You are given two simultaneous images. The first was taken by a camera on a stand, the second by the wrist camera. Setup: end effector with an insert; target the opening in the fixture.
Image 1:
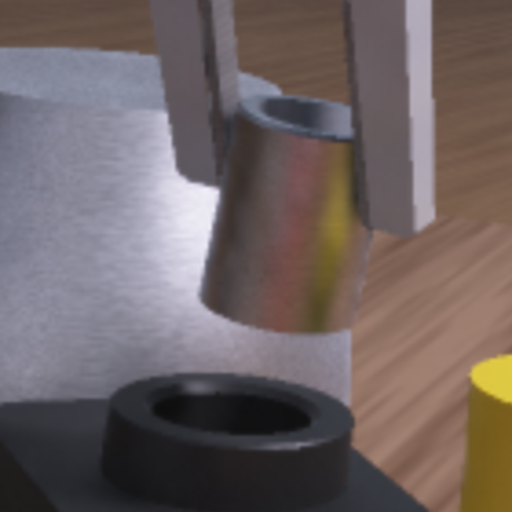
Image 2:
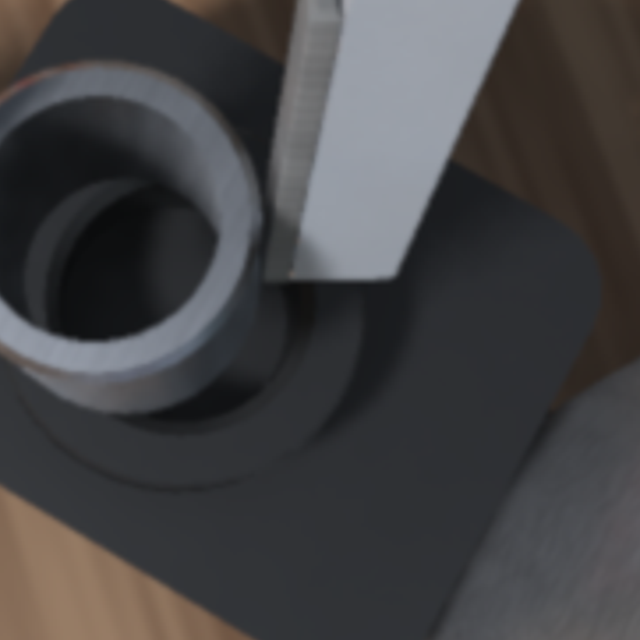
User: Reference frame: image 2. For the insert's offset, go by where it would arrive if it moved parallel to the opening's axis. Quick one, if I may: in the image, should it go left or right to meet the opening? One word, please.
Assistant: right
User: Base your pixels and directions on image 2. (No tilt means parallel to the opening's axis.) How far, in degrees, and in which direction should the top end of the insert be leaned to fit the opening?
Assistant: 5.1° to the right
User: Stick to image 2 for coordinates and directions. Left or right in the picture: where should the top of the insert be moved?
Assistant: Right
